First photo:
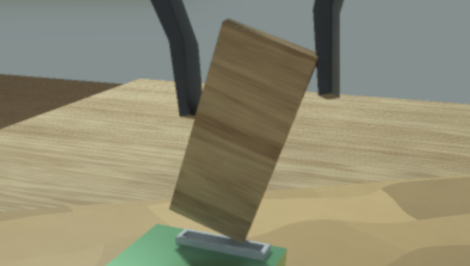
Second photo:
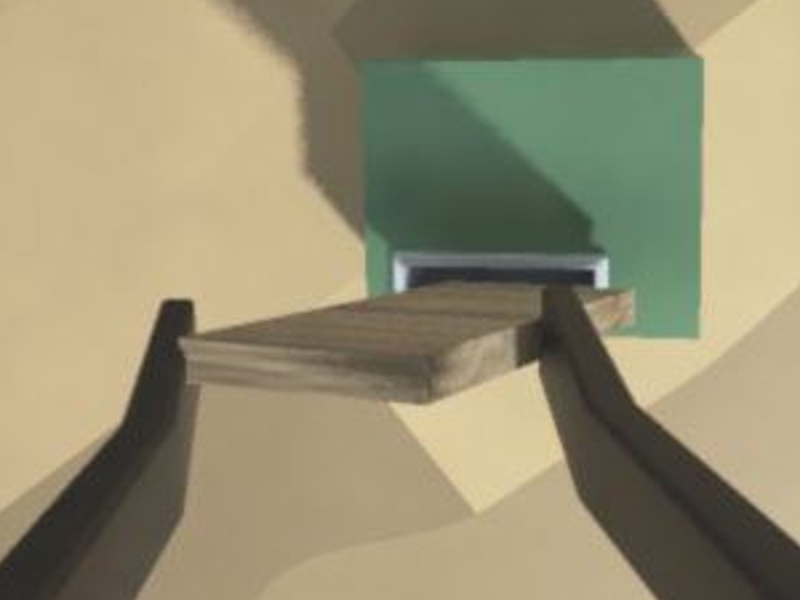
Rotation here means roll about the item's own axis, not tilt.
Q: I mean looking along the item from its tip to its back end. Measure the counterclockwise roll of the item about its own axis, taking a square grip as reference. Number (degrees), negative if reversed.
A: 2
